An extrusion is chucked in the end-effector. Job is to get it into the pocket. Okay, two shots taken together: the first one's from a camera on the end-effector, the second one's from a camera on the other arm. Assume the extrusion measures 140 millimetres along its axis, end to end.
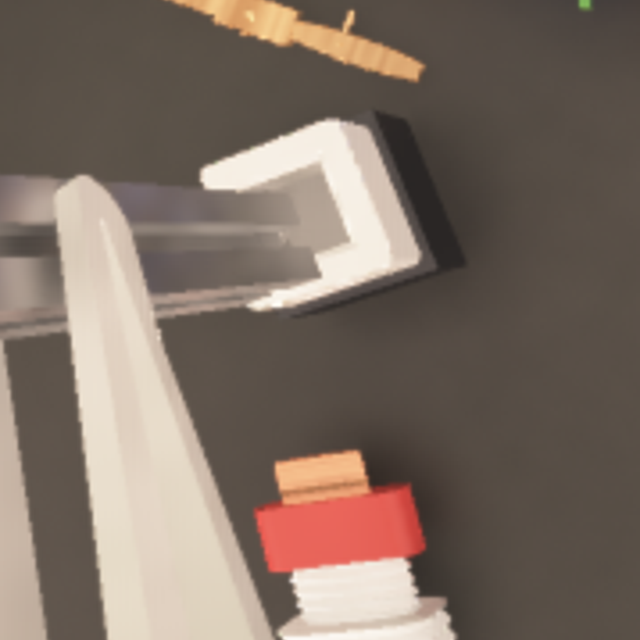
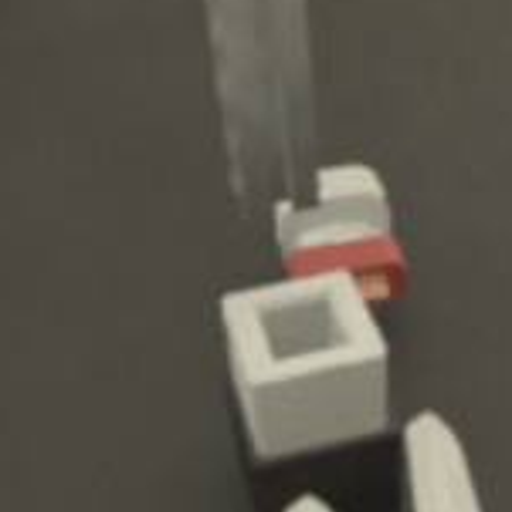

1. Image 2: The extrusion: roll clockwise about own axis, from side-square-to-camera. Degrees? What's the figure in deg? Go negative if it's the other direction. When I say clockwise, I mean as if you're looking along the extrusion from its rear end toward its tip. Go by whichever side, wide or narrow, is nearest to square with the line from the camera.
-11
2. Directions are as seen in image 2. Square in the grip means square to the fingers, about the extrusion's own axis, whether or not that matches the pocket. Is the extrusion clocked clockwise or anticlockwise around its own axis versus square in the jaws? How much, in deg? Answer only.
clockwise, 12°
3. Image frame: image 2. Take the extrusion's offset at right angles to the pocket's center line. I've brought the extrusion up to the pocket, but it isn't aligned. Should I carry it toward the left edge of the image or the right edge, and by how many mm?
The right edge, 2.5 mm
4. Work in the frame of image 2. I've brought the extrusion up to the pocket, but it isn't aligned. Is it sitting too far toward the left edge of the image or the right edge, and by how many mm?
The left edge, 2.5 mm
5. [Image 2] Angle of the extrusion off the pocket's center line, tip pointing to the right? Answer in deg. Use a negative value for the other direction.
0
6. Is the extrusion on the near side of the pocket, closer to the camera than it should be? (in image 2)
No
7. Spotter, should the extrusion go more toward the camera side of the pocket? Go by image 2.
Yes
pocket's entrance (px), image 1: (293, 215)
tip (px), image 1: (265, 250)
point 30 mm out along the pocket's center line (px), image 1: (244, 213)
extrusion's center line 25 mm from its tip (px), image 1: (218, 252)
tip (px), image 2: (275, 194)
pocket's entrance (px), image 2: (301, 323)
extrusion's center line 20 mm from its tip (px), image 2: (266, 110)
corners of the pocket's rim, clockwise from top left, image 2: (255, 308), (327, 292), (348, 340), (273, 357)
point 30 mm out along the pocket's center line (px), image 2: (290, 211)
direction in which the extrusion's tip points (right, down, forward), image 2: [0.10, 0.75, 0.65]
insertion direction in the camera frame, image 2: [0.10, 0.75, 0.65]
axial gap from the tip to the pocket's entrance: 29.8 mm
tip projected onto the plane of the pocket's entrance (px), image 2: (287, 304)
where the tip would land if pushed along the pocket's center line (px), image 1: (313, 248)
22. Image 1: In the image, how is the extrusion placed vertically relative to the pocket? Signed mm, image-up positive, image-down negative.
-6.3 mm
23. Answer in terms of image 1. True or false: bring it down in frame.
False
